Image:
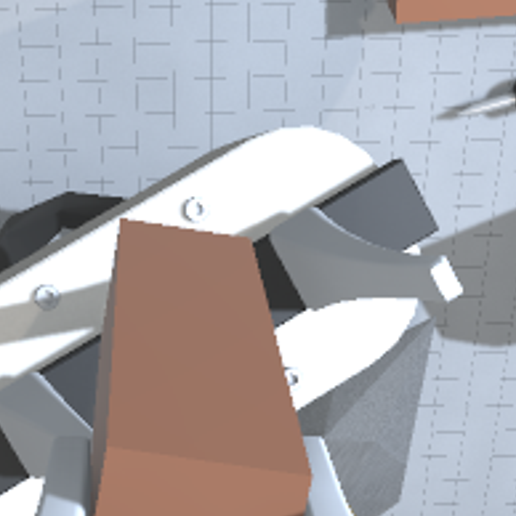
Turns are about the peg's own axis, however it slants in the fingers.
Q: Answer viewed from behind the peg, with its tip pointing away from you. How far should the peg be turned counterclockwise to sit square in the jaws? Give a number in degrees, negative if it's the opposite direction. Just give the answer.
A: 9
